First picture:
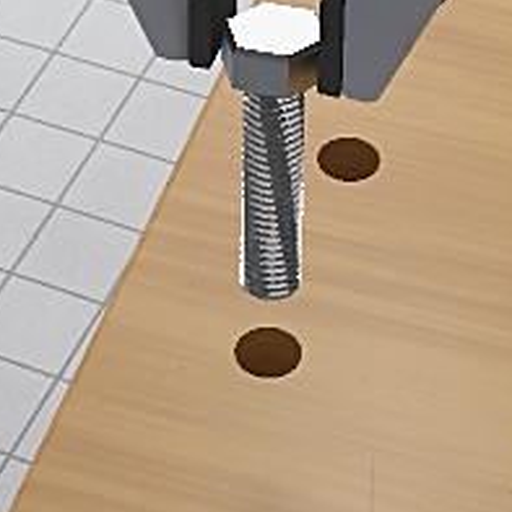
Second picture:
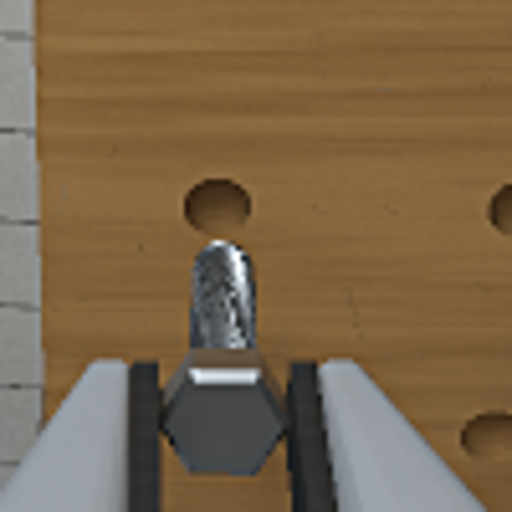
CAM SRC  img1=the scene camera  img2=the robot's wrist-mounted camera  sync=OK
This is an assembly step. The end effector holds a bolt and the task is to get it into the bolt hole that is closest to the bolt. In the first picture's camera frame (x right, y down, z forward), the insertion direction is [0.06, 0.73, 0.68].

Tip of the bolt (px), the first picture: (270, 283)
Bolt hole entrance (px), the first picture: (268, 352)
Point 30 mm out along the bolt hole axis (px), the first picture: (271, 145)
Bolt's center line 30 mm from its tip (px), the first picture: (276, 28)
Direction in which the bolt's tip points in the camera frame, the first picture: [0.04, 0.84, 0.55]
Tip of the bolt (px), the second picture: (223, 269)
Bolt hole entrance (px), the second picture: (217, 207)
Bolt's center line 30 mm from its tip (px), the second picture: (223, 426)
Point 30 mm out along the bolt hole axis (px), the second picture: (230, 394)
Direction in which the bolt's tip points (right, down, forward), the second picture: [0.05, -0.33, 0.94]
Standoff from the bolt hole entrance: 10.7 mm
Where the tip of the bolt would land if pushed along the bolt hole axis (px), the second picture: (218, 208)
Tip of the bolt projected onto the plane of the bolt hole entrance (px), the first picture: (269, 354)

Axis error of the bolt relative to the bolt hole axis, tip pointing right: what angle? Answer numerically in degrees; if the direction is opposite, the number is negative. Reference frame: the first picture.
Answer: 0

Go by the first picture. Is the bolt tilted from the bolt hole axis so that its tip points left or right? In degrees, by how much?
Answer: 0°

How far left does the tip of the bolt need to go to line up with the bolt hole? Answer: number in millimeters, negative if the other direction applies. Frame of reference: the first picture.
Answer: 0.1

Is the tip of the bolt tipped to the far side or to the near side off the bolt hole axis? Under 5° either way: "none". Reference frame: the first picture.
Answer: Near side

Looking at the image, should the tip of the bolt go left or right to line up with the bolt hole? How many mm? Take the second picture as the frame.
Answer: Left, 0.1 mm
